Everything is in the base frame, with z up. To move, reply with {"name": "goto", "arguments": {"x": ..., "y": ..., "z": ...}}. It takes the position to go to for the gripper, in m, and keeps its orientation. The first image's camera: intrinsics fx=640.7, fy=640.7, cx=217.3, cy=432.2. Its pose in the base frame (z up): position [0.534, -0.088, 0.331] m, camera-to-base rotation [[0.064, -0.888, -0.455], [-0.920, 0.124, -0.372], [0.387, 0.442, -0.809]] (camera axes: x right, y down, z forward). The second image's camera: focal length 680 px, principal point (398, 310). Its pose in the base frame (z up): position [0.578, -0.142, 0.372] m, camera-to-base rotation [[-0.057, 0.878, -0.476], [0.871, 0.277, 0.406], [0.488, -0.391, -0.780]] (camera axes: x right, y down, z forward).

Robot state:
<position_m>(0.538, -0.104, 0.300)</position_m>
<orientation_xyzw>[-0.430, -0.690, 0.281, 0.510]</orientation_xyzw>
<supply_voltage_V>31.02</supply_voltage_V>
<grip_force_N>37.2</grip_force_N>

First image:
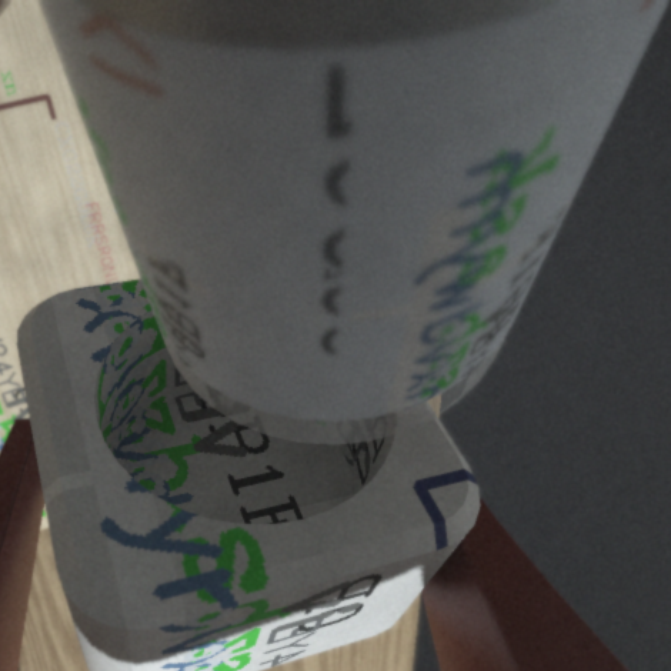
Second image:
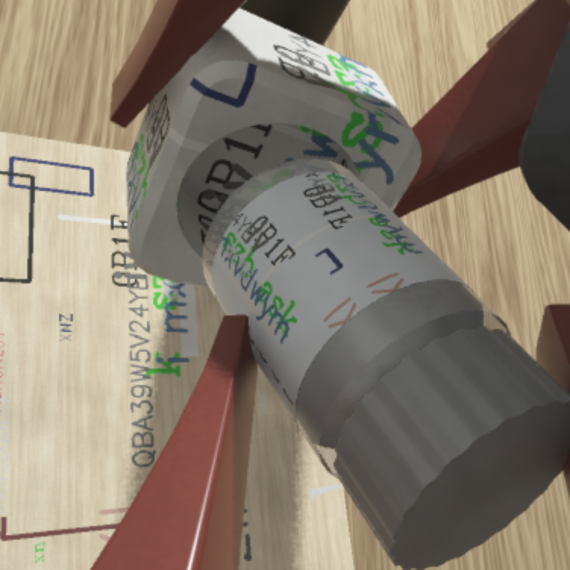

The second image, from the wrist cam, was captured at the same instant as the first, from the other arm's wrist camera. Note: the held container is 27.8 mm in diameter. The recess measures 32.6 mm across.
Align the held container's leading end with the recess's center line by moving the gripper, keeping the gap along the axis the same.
{"name": "goto", "arguments": {"x": 0.540, "y": -0.101, "z": 0.295}}
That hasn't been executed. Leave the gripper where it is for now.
{"name": "goto", "arguments": {"x": 0.538, "y": -0.104, "z": 0.300}}
